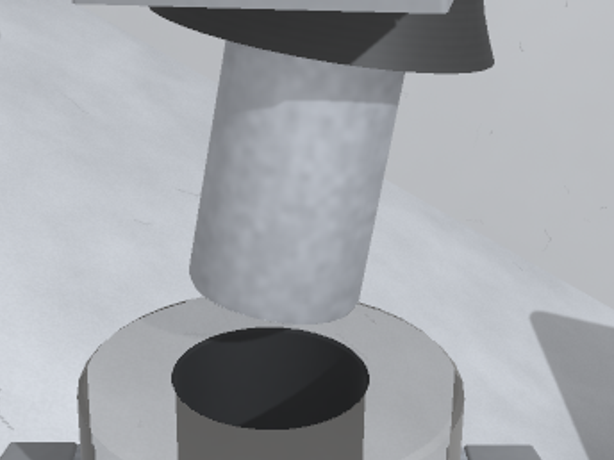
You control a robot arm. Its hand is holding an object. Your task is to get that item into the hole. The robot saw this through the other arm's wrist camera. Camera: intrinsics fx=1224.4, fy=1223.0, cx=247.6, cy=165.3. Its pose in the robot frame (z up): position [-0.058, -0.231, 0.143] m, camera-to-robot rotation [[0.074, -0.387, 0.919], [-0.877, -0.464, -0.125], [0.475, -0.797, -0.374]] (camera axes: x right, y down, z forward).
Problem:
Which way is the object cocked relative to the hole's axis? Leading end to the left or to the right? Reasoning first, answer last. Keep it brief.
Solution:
Leading end at [272, 289]
10 mm back along its center line: [297, 153]
If it were straight, that would be at [273, 155]
The difference has a component of 24.6 px to the right
At about 14.91 px/mm, that's 24.6 / 14.91 = 1.6 mm
Its rear end leans asin(1.6 / 10) = 9° that way, so its leading end points to the left
So: left

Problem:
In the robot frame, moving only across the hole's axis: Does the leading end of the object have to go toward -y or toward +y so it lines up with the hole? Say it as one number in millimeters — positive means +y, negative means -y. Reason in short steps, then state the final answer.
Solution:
Move to the right ≈ -0.2 mm, along [0.05, -0.88, 0.48]
Move away from the viewer ≈ -3.2 mm, along [1.00, 0.03, -0.05]
y: -0.2 × -0.88 + -3.2 × 0.03 = 0.1 mm
So: 0.1

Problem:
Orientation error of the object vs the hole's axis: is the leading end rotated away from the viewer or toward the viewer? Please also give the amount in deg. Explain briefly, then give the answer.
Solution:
If it were straight, the object would be seen about 63° from end-on
It's seen about 69° from end-on
Its rear end leans 69 - 63 = 6° away from the viewer, so its leading end points toward the viewer
So: toward, 6°

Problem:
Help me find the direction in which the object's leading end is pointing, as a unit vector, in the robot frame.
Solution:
[-0.13, -0.33, -0.93]

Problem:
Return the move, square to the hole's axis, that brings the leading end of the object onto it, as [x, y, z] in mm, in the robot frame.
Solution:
[-3.2, 0.0, 0.1]

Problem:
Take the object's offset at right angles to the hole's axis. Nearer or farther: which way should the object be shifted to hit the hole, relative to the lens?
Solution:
Nearer

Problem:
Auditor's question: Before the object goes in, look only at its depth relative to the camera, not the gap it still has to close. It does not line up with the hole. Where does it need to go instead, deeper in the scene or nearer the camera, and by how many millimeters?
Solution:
Nearer the camera, 3.2 mm

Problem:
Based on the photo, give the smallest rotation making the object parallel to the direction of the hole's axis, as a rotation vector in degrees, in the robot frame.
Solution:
[-9, -5, 3]
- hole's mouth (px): [270, 374]
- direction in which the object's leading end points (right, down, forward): [-0.16, 0.95, 0.27]
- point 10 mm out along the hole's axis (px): [270, 242]
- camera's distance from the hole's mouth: 8.5 cm
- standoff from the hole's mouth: 4.9 mm
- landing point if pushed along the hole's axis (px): [272, 351]
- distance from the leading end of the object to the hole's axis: 3.2 mm
